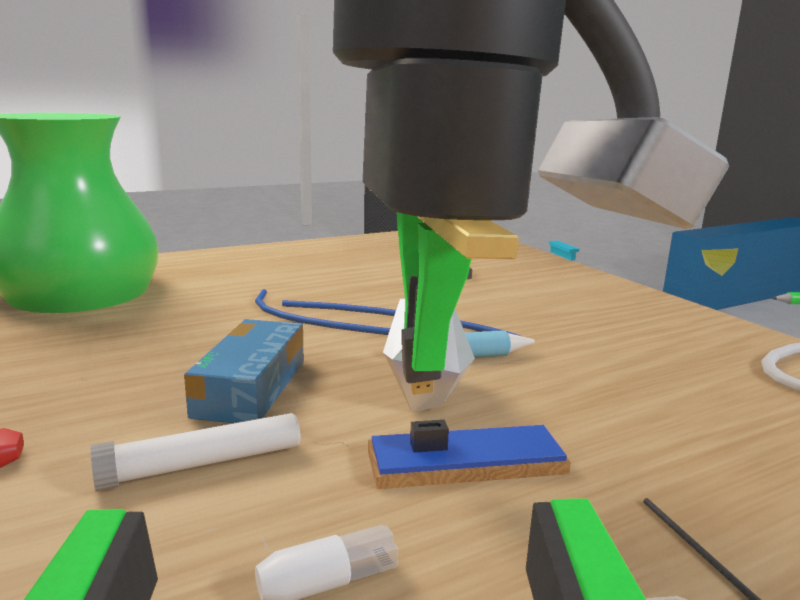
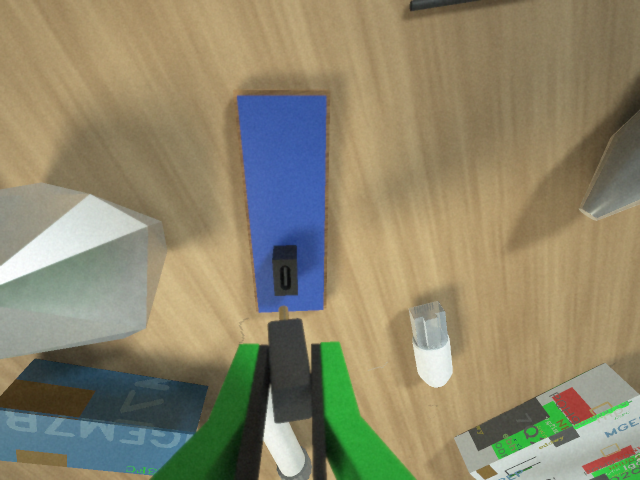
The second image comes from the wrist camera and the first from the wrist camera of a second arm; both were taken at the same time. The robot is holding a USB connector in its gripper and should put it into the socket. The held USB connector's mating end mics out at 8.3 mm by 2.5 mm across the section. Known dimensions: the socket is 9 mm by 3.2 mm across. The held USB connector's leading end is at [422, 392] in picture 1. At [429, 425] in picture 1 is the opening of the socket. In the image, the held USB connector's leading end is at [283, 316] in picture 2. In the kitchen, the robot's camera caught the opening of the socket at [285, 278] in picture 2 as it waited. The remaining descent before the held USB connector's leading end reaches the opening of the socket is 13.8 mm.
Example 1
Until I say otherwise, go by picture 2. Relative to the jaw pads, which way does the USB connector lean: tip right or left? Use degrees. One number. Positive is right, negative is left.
-8

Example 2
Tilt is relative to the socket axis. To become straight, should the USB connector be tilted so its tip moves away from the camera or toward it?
It should be tilted so its tip moves away from the camera.

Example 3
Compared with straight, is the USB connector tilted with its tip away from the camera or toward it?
It's tilted with its tip toward the camera.

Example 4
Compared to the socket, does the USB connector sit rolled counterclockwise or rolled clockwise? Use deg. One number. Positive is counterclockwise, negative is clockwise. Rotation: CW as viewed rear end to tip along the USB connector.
0

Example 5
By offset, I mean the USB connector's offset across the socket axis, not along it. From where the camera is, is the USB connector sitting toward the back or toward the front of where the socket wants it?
back

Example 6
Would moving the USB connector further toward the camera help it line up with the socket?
Yes

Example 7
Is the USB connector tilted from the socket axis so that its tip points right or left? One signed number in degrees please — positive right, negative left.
-6
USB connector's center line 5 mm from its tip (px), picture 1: [422, 380]
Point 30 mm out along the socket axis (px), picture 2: [282, 353]
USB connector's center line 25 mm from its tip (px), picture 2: [292, 404]
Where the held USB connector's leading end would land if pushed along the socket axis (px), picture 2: [284, 286]
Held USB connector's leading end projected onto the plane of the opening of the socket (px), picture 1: [421, 425]

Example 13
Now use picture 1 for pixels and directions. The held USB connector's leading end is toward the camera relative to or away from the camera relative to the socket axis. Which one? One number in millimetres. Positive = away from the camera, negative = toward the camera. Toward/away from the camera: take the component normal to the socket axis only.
0
